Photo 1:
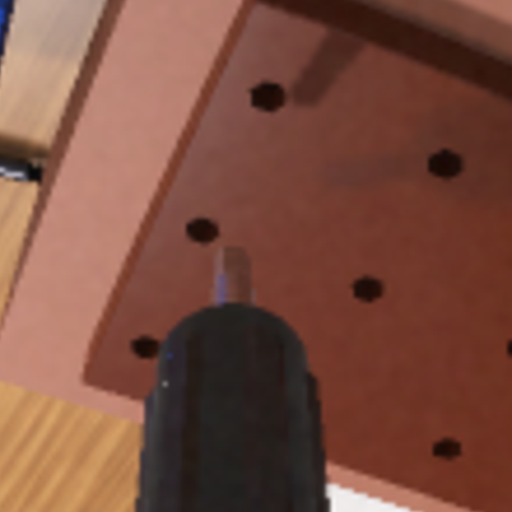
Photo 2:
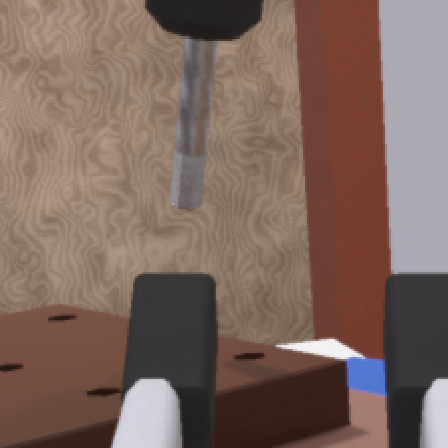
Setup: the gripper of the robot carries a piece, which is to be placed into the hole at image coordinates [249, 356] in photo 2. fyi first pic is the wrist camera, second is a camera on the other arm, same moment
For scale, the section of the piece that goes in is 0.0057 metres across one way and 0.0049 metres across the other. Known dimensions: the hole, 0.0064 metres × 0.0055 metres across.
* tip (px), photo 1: (232, 260)
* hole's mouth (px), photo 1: (268, 96)
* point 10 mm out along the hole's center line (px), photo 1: (264, 131)
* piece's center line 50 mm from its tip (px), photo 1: (232, 434)
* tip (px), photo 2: (185, 205)
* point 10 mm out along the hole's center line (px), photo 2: (245, 300)
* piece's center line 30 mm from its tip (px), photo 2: (201, 36)
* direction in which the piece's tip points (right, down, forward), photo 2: [-0.12, 0.91, 0.41]
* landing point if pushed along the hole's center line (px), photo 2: (196, 348)
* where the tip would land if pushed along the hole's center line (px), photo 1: (245, 162)
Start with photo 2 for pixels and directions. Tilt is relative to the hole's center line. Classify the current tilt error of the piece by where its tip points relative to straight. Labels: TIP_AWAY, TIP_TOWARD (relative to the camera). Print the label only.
TIP_AWAY
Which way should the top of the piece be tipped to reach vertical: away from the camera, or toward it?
away
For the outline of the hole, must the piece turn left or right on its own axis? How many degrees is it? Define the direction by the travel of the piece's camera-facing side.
Hard to tell from this view: somewhere between 30° left and 0°. I'd look again from closer, or from another side.
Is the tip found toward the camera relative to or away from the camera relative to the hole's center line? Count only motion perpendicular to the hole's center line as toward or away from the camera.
away
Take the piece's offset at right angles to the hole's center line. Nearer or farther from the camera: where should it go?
nearer
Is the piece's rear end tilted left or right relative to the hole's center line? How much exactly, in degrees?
right, 10°
